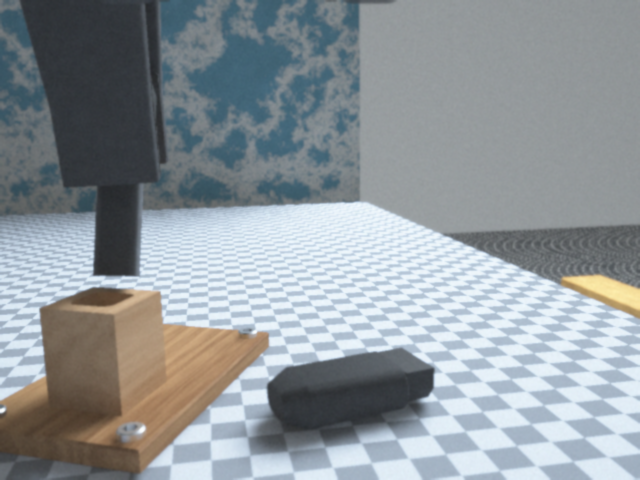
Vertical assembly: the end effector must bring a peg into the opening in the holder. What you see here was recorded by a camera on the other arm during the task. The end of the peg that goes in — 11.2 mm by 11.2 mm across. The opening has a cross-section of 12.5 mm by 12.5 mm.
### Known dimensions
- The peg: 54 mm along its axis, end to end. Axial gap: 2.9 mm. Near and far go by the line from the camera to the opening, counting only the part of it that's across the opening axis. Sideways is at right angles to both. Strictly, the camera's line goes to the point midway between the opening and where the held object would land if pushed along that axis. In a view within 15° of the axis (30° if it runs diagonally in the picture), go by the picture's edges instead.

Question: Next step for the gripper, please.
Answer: Swing the peg's upper end 7° to the left and 13° toward the viewer, pivoting on its tip. Twist it 25° clockwise, as seen from its upper end. Move the peg 4 mm to the left and 12 mm toward the viewer. Then slide it straight in.

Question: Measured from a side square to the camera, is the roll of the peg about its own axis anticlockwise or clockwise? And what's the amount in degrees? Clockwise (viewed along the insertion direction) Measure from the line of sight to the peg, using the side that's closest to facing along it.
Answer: 9° clockwise
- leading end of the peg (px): (116, 276)
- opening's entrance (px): (102, 299)
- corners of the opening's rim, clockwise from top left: (65, 304), (96, 291), (138, 294), (109, 307)
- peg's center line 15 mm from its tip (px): (119, 221)
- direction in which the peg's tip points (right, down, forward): [-0.02, 1.00, -0.07]
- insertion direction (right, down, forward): [0.01, 0.98, 0.18]
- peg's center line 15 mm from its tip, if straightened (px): (112, 222)
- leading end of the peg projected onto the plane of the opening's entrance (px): (117, 286)
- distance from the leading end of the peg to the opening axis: 12 mm
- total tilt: 14°
